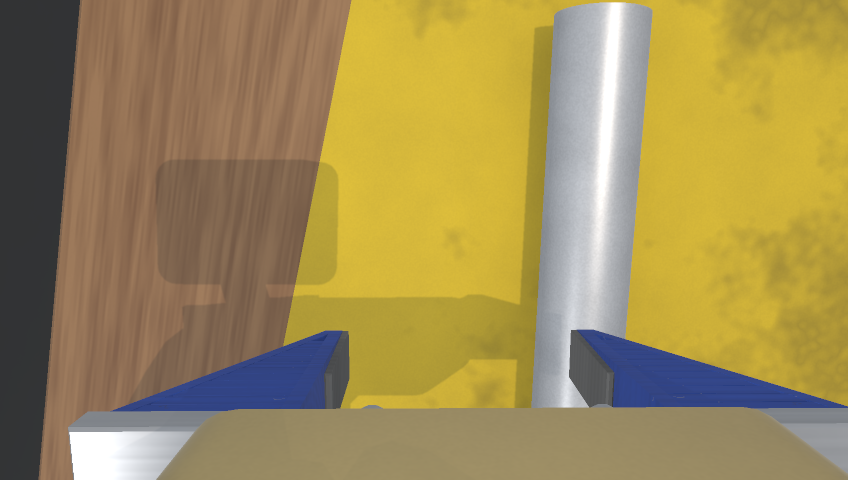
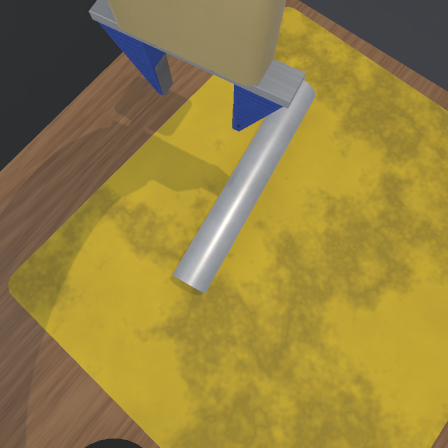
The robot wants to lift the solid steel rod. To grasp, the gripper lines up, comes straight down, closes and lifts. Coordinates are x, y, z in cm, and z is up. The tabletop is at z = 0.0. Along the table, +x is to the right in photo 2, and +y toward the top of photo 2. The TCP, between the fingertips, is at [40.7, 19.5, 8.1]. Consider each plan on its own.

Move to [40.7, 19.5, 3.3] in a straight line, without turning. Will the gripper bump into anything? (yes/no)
no

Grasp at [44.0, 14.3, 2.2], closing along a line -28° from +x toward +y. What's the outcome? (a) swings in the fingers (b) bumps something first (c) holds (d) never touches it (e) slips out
e
